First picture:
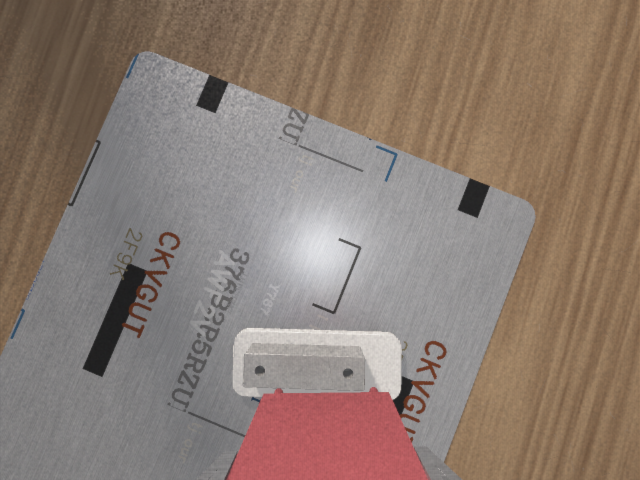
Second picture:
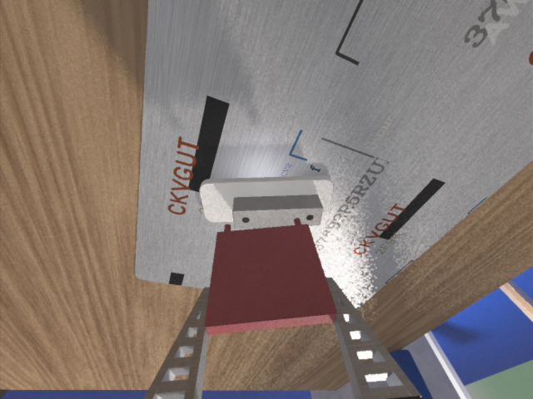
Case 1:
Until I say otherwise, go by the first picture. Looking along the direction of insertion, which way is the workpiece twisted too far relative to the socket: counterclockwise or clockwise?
counterclockwise
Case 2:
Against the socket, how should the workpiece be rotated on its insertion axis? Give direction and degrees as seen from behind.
Clockwise 3°
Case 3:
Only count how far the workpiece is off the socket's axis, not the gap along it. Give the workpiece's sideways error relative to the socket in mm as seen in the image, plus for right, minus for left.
+11.8 mm
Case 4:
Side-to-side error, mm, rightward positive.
11.8 mm
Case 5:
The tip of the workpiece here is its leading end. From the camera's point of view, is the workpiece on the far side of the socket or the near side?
The far side
